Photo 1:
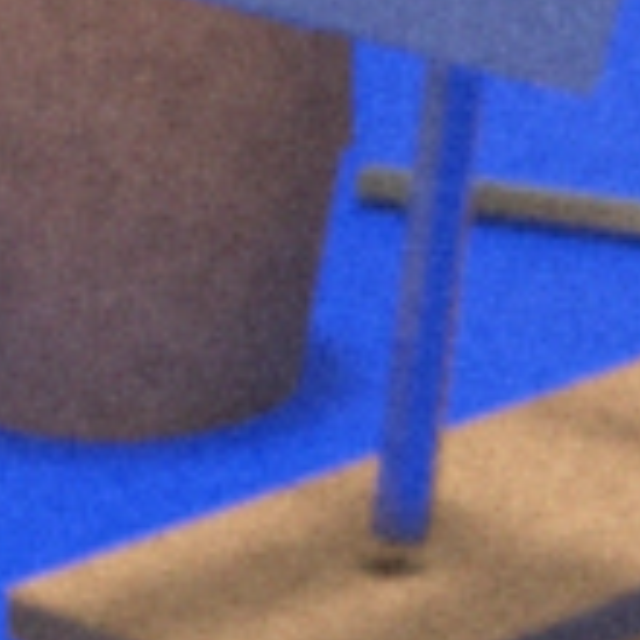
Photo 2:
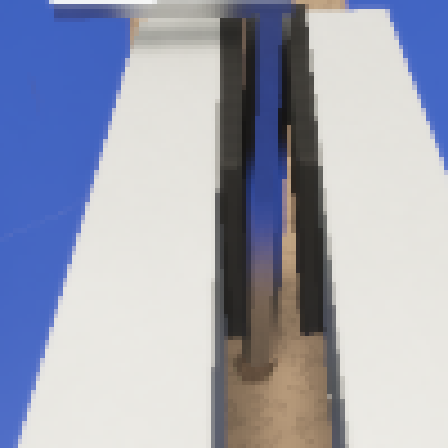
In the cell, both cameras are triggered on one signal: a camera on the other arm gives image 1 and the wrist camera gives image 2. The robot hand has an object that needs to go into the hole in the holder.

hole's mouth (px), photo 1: (391, 565)
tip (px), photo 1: (399, 539)
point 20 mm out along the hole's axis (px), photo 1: (390, 223)
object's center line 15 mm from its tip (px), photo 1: (431, 280)
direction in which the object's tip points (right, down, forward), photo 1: [-0.11, 0.91, 0.41]
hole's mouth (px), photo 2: (255, 362)
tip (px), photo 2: (259, 352)
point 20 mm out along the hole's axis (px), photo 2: (249, 255)
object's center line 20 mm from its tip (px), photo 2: (263, 219)
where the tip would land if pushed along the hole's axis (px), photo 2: (260, 360)
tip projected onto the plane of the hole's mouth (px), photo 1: (399, 566)
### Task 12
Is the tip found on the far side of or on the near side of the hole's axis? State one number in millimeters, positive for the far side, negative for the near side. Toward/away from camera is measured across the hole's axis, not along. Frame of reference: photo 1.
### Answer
0
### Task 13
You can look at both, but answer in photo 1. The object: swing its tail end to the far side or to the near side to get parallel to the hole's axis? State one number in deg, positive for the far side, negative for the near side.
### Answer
-3
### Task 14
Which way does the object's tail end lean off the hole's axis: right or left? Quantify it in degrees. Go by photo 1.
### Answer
7° right
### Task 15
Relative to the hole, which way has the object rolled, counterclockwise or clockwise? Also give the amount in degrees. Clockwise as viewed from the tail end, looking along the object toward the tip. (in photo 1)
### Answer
Can't tell exactly from this view: probably between 16° clockwise and 13° counterclockwise. I'd look again from closer, or from another side.
